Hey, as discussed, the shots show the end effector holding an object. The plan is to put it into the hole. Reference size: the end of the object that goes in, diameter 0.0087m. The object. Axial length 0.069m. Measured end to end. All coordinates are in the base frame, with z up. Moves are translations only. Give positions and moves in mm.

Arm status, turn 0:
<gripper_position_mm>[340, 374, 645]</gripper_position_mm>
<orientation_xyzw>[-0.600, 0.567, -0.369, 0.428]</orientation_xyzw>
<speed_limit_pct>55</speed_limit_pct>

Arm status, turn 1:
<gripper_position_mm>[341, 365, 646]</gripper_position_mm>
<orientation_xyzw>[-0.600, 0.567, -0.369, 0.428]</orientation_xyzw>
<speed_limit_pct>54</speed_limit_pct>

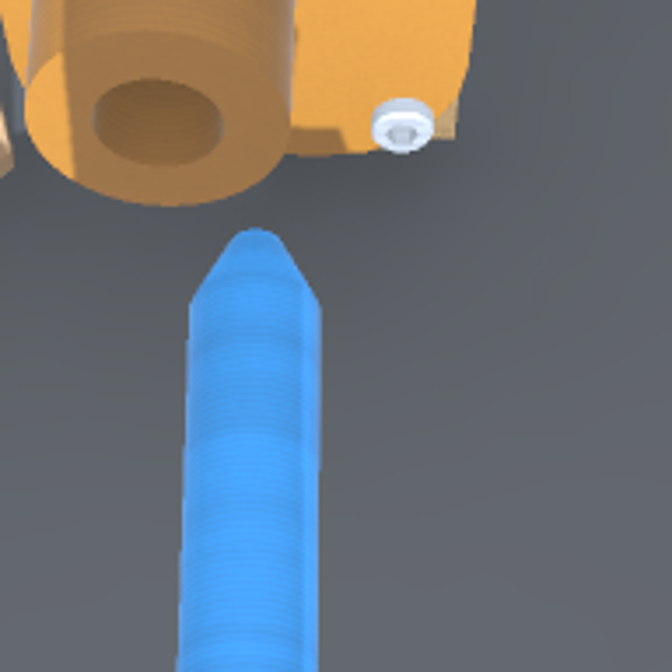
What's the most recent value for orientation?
[-0.600, 0.567, -0.369, 0.428]
